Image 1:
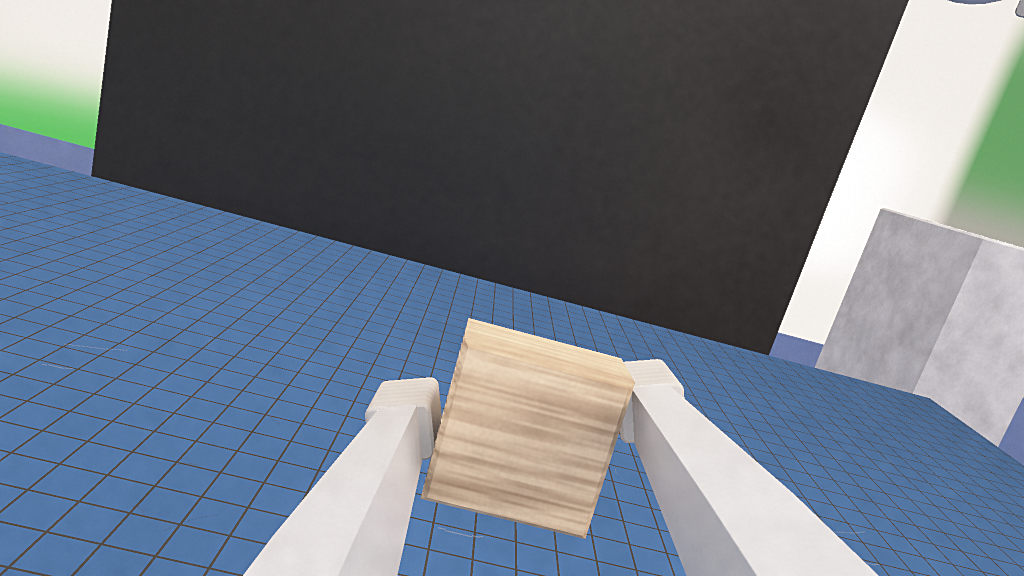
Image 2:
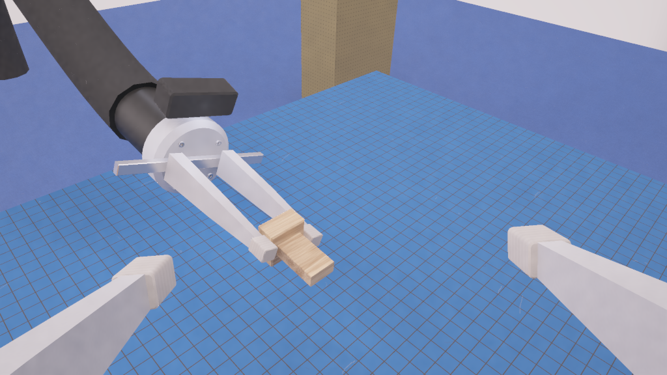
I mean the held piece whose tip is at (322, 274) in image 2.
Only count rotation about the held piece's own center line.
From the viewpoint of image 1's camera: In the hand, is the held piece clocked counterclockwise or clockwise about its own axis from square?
Clockwise
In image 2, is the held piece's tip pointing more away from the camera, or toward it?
Toward
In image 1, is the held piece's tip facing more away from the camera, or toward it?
Away
